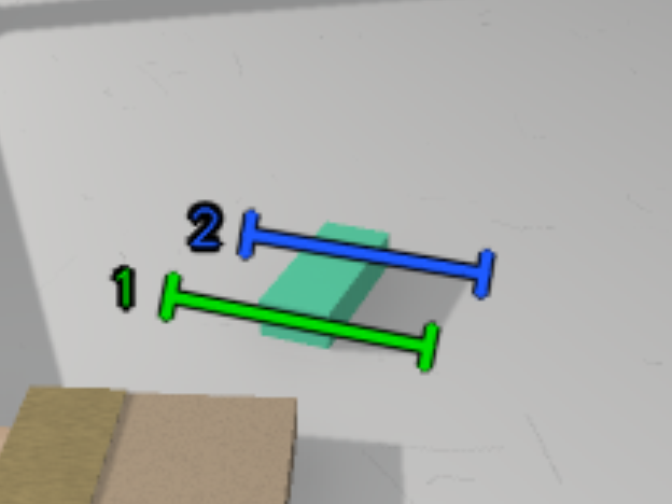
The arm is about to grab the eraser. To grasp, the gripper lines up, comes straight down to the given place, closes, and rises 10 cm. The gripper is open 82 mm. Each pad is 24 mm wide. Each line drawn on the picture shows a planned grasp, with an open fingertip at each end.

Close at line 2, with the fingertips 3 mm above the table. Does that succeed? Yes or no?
Yes
